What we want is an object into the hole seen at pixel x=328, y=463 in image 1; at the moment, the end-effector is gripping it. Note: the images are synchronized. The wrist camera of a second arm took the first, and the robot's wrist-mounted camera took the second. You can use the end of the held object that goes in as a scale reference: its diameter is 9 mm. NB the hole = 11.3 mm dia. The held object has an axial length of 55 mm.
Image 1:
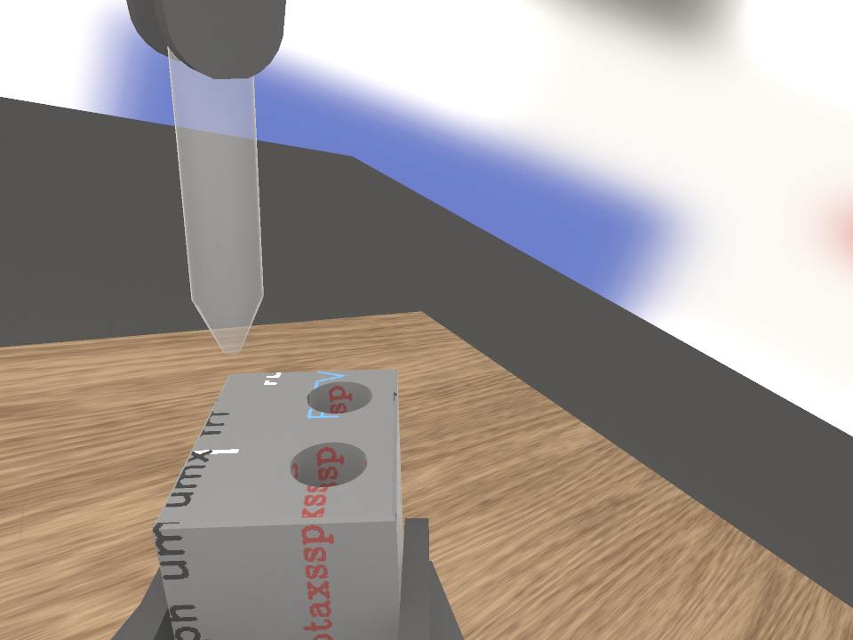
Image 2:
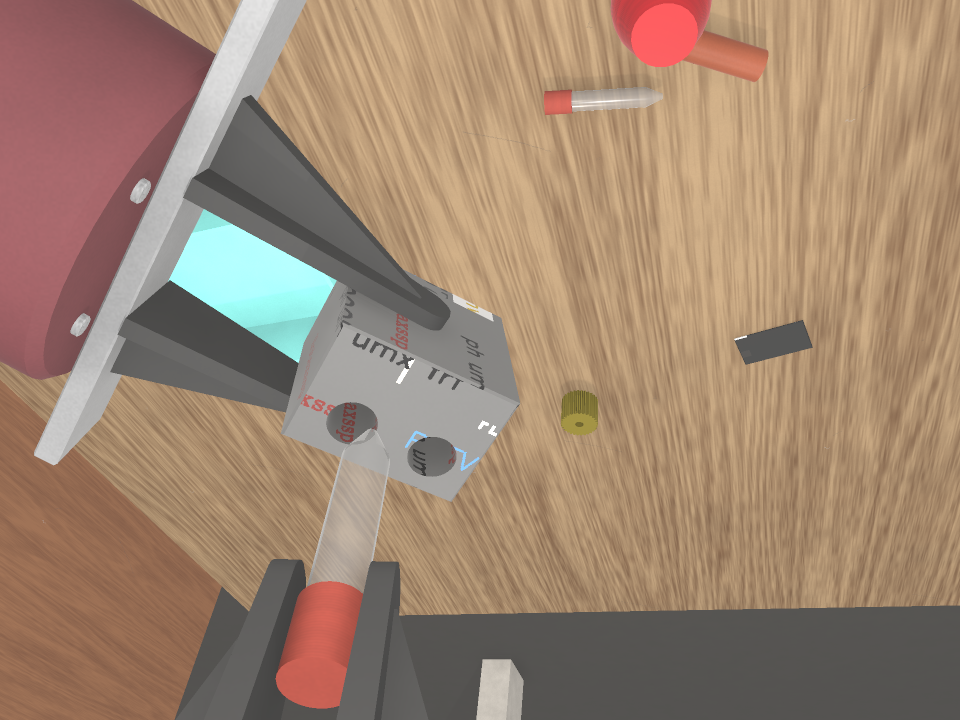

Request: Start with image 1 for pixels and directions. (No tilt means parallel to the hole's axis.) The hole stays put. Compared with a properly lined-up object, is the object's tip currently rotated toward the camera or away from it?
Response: The tip is rotated 4.3° away from the camera.
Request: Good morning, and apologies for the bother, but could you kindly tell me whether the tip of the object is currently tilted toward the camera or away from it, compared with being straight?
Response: Away
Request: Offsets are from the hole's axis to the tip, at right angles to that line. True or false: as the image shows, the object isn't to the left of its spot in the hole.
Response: False
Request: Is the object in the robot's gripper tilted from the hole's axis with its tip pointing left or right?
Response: left
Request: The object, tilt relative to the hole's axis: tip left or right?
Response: left
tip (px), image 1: (231, 350)
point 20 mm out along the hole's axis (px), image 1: (318, 338)
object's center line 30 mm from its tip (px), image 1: (215, 124)
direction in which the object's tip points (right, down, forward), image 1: [-0.06, 0.90, 0.44]
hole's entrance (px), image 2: (352, 423)
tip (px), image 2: (371, 433)
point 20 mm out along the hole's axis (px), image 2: (345, 480)
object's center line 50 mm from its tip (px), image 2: (323, 651)
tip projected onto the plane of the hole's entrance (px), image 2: (375, 383)
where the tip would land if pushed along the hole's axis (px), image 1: (247, 466)
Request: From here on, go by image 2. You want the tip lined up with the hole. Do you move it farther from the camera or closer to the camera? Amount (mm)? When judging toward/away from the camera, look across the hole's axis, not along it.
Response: farther, 11 mm
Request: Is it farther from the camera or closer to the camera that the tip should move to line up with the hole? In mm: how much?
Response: farther, 11 mm
